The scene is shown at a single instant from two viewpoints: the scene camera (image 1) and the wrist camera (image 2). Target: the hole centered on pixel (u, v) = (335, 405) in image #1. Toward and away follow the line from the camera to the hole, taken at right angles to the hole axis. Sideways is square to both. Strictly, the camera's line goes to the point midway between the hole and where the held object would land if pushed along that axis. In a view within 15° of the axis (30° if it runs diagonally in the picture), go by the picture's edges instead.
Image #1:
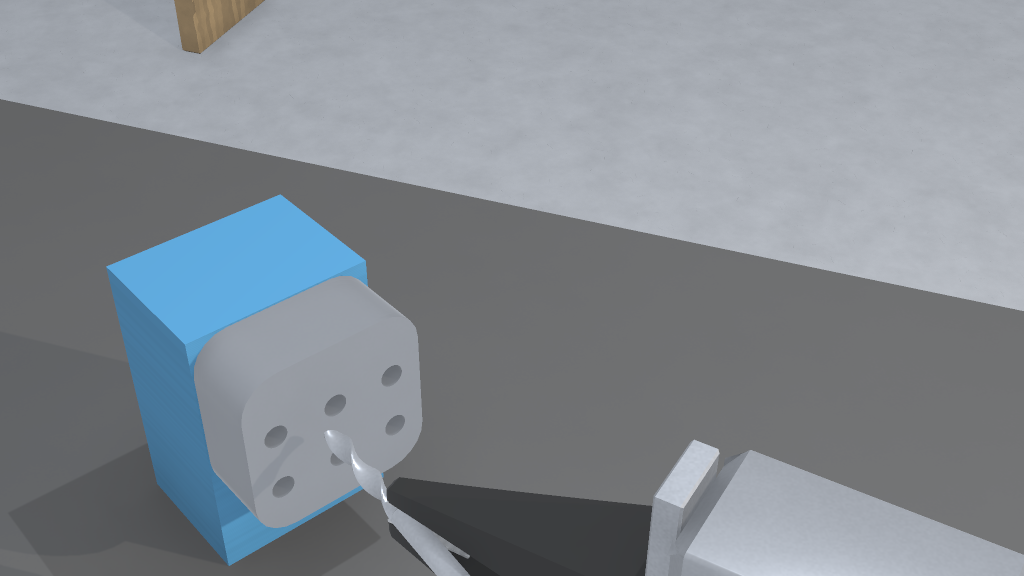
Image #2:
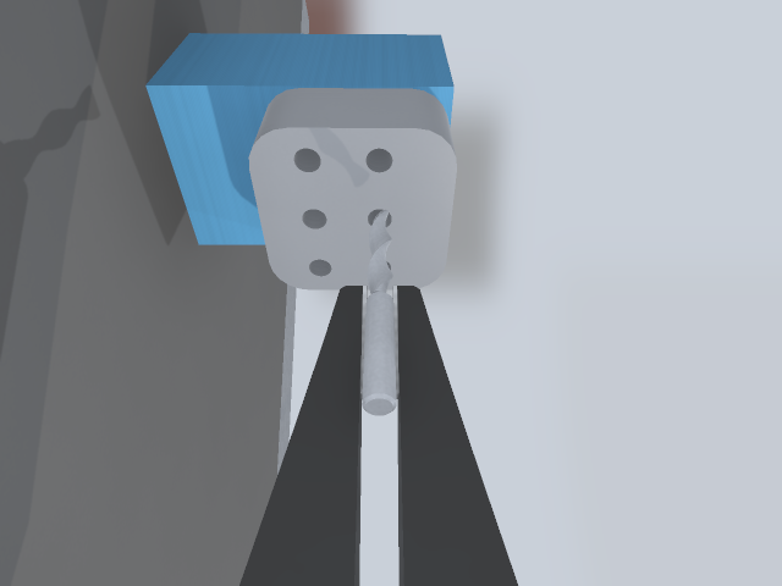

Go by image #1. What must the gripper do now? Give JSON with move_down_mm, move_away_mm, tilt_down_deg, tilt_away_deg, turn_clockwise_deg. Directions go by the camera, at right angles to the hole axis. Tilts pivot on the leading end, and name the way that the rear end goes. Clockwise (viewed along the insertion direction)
{"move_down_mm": -5.6, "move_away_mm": 3.4, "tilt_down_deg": -4, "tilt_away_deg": 2, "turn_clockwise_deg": 0}
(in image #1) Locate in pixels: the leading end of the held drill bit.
[332, 434]
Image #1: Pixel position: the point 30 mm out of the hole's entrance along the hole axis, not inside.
[407, 471]
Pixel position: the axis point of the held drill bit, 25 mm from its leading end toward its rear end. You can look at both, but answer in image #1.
[385, 496]
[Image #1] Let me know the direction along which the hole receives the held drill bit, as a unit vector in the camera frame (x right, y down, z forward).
[-0.65, -0.47, 0.60]
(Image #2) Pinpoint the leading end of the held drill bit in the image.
[380, 217]
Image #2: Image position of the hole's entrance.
[379, 219]
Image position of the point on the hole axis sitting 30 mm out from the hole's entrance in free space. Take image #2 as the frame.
[379, 299]
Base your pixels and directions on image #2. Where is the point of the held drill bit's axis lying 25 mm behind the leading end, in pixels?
[380, 280]
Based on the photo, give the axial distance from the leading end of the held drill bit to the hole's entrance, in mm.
8.4
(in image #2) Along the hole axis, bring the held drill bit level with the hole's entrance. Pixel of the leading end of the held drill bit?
[380, 198]
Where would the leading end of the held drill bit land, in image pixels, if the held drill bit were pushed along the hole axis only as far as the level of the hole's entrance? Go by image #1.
[313, 416]
